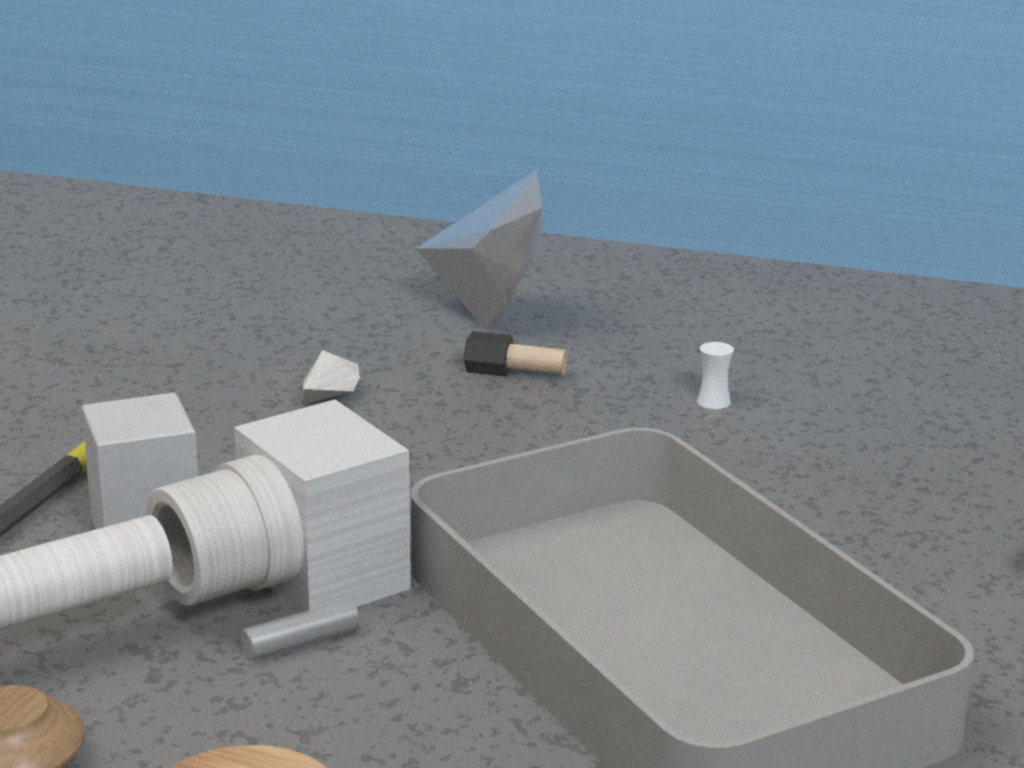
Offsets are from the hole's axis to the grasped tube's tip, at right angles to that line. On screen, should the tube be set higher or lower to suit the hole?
lower

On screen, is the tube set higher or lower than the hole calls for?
higher

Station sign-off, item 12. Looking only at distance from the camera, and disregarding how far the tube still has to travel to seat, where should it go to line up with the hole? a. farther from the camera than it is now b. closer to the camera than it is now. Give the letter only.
b
